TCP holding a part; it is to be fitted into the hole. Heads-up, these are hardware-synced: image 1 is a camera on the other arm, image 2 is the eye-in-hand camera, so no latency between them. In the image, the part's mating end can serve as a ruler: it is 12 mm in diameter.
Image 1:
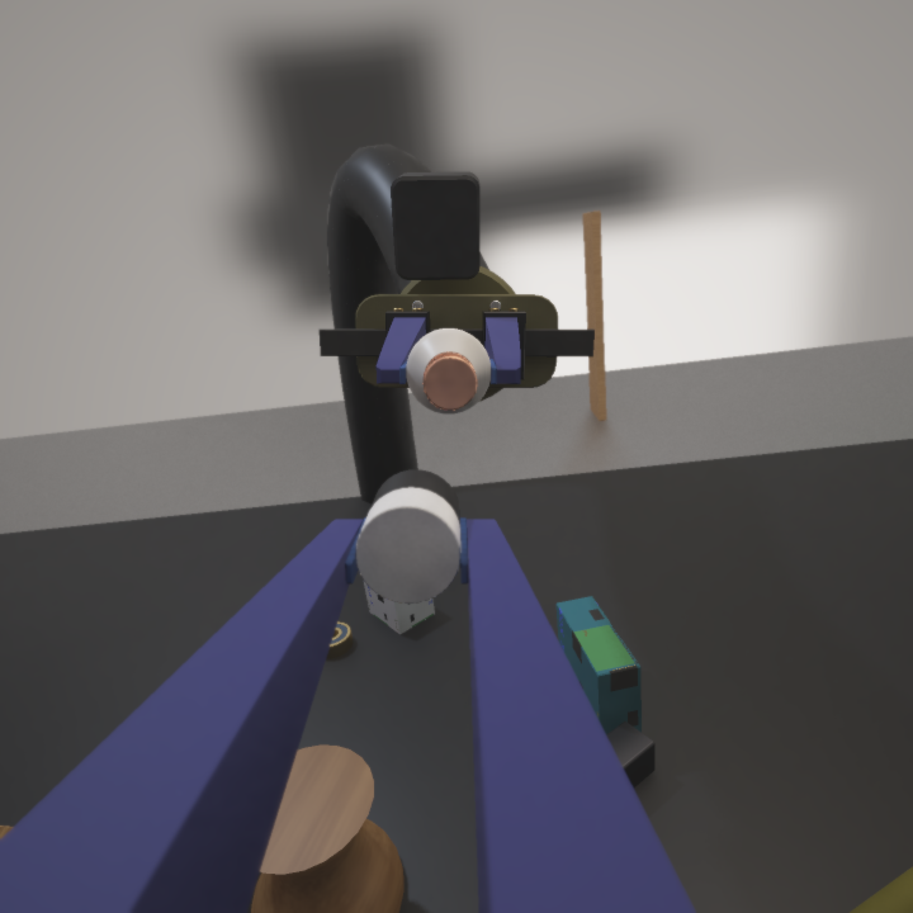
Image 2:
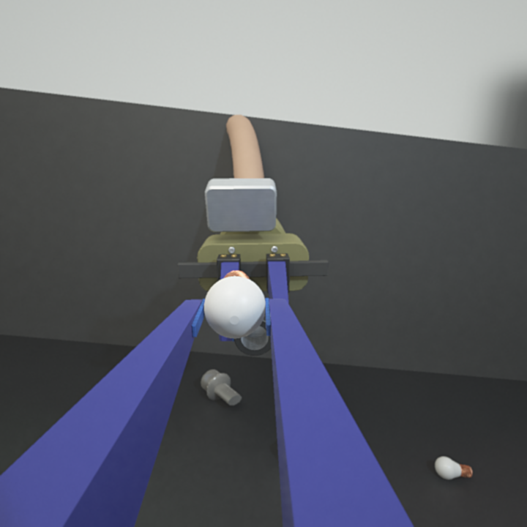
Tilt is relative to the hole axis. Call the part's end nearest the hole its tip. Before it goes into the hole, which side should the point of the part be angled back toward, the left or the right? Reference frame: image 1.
It should be angled back toward the left.
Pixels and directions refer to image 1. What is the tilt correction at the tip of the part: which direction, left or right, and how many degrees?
Left, 2°
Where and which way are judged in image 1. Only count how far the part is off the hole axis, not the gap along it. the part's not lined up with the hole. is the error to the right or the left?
to the right
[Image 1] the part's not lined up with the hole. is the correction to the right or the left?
to the left
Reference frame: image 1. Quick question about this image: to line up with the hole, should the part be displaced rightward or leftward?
It should be displaced leftward.
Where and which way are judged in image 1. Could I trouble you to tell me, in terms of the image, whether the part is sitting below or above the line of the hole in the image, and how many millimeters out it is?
Above, 27.4 mm
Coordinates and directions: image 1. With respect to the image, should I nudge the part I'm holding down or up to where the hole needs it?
down
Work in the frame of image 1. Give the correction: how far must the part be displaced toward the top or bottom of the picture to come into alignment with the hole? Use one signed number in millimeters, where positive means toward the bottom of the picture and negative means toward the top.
+27.4 mm
